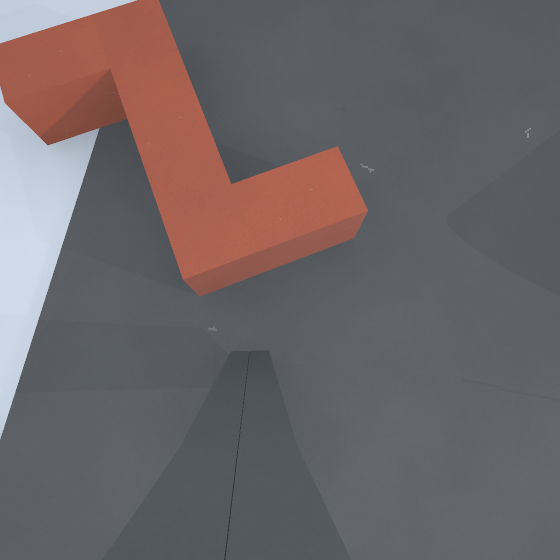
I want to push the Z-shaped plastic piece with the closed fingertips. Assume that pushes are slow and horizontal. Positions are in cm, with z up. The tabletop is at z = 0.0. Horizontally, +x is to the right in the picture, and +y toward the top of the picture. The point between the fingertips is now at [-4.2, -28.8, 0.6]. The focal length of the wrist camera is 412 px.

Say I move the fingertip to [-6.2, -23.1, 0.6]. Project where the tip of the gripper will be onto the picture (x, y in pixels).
[196, 206]

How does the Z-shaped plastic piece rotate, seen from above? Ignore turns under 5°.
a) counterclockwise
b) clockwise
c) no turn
c
